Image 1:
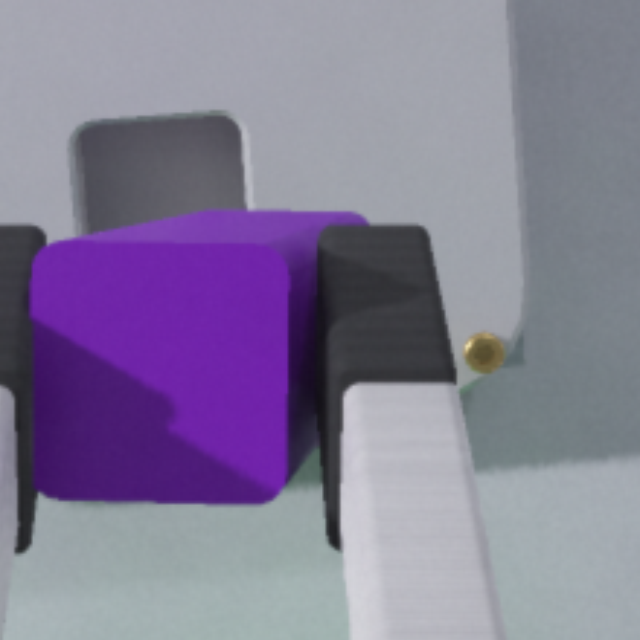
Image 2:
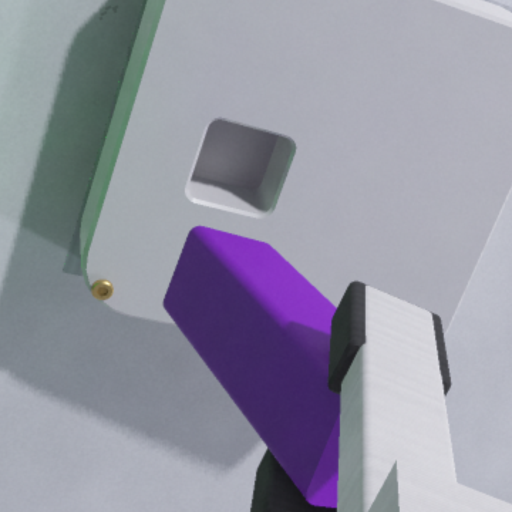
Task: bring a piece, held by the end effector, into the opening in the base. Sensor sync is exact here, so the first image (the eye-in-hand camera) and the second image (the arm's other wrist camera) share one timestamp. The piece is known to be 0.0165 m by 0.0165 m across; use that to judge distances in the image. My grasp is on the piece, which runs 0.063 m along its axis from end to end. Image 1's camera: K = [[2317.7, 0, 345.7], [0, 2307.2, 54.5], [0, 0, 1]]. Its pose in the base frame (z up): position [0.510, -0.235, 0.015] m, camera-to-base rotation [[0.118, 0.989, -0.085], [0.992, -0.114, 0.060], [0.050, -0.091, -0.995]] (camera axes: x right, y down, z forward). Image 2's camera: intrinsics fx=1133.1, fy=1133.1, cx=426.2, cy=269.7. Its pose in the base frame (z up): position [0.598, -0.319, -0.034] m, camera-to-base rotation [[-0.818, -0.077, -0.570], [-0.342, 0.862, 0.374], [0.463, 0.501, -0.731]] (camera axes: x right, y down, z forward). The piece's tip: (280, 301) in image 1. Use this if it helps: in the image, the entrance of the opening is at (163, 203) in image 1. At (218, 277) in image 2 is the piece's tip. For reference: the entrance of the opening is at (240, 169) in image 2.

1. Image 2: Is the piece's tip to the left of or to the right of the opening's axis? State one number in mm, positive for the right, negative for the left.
-9.6

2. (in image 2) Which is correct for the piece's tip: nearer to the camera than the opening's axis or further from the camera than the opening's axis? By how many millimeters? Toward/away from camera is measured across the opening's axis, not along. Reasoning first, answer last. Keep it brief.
Tip at (218, 277), opening at (240, 169)
Gap along the axis ≈ 27.5 mm
Pushed straight in, it lands at (201, 211)
Its miss has a component of 29.4 px further from the camera
Scale that way ≈ 4.66 px/mm
Offset = 29.4 / 4.66 = 6.3 mm
So: 6.3 mm further

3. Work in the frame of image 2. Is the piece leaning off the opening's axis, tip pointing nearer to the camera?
No

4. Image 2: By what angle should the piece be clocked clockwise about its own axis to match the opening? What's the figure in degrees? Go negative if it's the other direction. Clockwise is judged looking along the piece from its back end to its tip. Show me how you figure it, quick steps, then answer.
Across its tip, its midline runs from (202, 319) to (235, 234)
Matched to the opening, that would run from (206, 320) to (231, 233)
So it's rolled about 5° clockwise
So: -5

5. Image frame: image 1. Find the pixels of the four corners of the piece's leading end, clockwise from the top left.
(191, 209), (372, 212), (370, 394), (188, 390)

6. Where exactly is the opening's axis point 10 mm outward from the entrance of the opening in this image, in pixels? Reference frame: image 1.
(162, 222)

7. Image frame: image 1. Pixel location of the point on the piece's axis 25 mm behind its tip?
(242, 323)

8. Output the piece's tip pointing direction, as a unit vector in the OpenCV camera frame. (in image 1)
[0.09, 0.04, 0.99]

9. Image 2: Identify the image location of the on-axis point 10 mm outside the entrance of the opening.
(248, 190)

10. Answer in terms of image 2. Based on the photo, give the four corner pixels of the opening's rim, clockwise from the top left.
(211, 117), (296, 141), (268, 217), (185, 197)

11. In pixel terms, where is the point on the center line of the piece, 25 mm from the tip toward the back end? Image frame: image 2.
(270, 335)

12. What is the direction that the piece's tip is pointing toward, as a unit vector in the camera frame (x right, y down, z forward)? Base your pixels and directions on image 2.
[-0.48, -0.36, 0.80]

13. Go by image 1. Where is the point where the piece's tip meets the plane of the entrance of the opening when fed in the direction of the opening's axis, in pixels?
(269, 239)
